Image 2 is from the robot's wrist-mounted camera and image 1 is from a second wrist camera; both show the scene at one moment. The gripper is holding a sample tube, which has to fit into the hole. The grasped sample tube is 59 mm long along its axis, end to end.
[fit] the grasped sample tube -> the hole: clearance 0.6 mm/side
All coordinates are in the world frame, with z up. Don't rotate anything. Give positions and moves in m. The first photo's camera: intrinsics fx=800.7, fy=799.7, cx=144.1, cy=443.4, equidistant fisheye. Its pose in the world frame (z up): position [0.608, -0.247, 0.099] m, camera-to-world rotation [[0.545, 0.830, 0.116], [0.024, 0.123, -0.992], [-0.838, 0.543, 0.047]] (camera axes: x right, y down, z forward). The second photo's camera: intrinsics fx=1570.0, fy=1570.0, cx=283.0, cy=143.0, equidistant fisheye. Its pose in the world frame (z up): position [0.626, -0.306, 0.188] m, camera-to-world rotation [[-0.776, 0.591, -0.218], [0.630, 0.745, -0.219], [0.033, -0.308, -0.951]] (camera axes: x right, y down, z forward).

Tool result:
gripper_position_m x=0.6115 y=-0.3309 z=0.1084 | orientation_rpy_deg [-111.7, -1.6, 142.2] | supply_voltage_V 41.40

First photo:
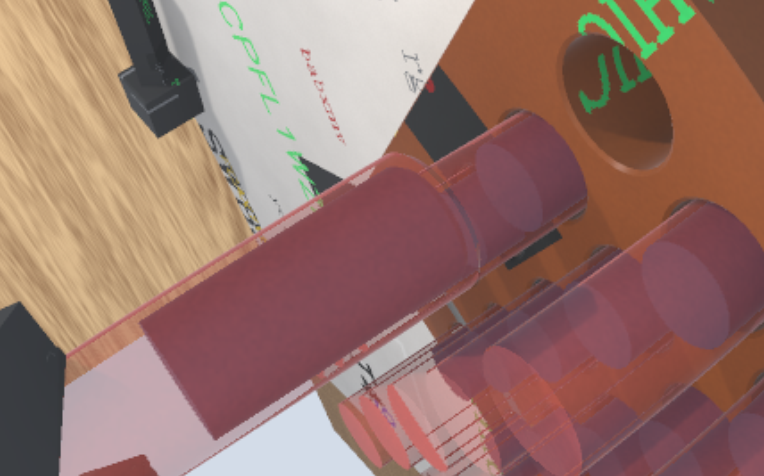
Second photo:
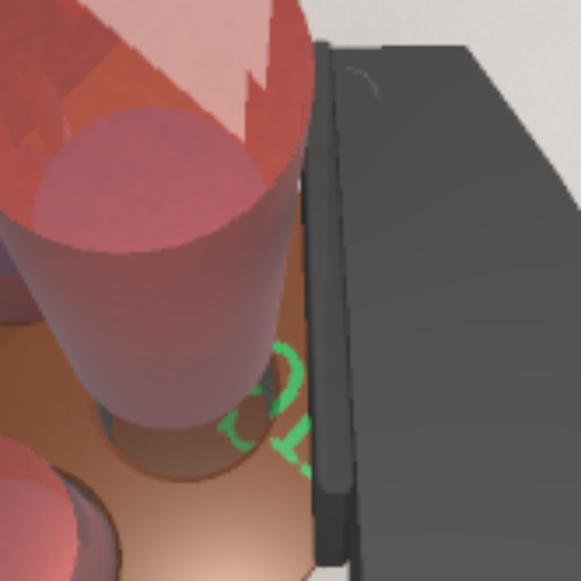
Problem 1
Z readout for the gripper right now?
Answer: 0.1084
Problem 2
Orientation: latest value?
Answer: [-111.7, -1.6, 142.2]
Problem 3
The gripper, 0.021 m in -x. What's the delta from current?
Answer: x=-0.0210 y=0.0000 z=0.0000
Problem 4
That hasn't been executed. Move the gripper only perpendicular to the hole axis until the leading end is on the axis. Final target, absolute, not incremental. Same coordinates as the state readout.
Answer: x=0.6114 y=-0.3307 z=0.1084
